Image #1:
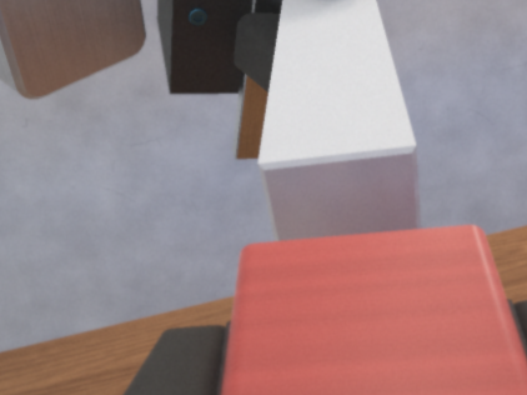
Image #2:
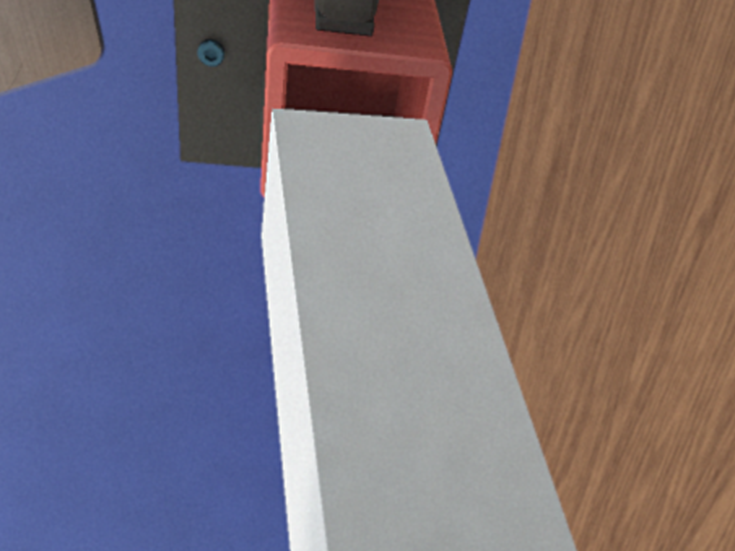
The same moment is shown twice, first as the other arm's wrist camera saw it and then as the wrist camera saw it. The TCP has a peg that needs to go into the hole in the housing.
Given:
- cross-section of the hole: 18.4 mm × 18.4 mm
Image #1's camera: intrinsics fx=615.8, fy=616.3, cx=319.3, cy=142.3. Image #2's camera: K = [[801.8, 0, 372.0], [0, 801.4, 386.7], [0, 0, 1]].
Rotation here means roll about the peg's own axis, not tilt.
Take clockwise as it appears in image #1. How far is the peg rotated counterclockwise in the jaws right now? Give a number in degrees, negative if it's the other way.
+17.2
